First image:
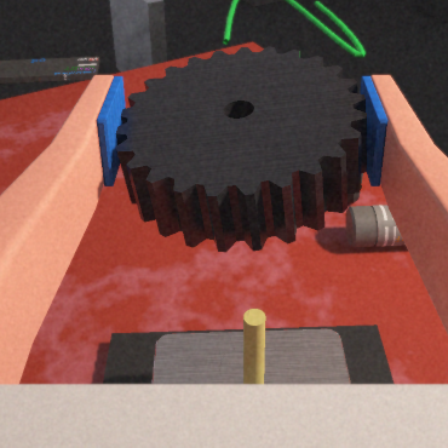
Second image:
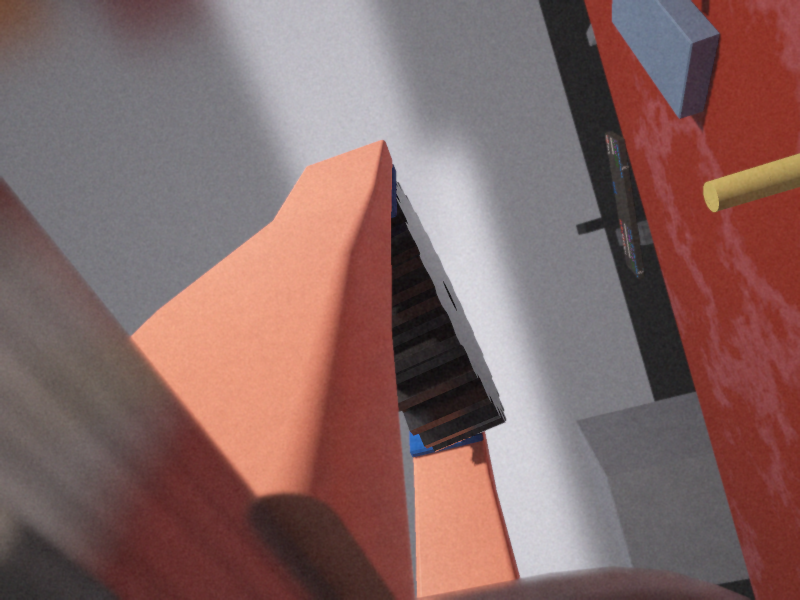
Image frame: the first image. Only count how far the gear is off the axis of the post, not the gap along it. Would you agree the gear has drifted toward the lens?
Yes

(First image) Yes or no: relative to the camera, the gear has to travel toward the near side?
No

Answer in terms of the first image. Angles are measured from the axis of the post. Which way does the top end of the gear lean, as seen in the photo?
Left

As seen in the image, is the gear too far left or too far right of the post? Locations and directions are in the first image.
Too far left

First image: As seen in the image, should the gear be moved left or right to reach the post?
Right

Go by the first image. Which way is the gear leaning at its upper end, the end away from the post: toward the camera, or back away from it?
Toward the camera

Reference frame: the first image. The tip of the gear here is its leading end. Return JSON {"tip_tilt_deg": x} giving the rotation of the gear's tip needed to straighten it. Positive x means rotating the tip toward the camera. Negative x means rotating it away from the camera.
{"tip_tilt_deg": 6}

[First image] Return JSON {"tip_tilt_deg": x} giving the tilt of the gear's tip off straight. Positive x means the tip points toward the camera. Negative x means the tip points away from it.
{"tip_tilt_deg": -6}
